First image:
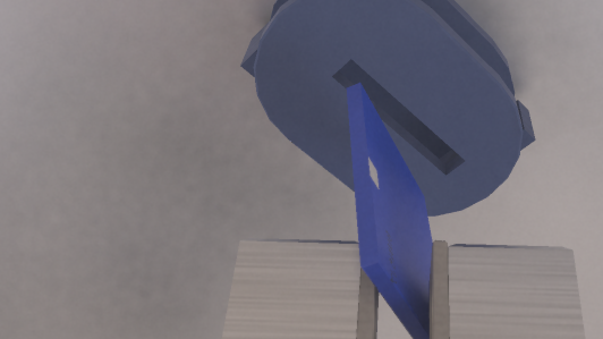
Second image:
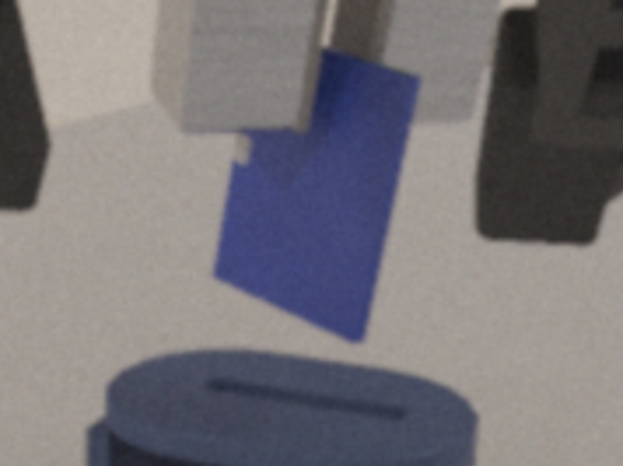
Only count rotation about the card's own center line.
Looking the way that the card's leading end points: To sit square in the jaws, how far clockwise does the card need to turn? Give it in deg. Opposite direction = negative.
23
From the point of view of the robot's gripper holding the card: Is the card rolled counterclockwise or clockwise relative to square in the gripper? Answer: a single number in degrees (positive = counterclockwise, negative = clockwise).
23
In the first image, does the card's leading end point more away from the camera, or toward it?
away
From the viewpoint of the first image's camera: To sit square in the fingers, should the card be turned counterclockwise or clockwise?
clockwise
